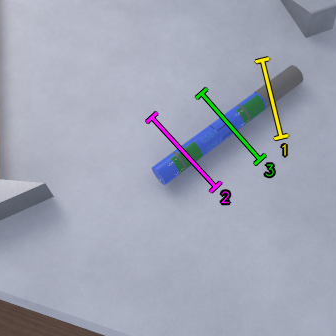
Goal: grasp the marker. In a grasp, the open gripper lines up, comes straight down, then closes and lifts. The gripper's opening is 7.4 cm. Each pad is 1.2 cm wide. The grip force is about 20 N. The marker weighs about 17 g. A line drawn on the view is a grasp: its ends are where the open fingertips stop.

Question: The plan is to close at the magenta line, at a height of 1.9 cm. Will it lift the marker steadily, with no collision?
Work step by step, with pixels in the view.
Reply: Open fingertips: [151, 117] and [215, 187]
Way in: clear.
Between the pads: nothing. They close 0.3 cm short of it.
Answer: No
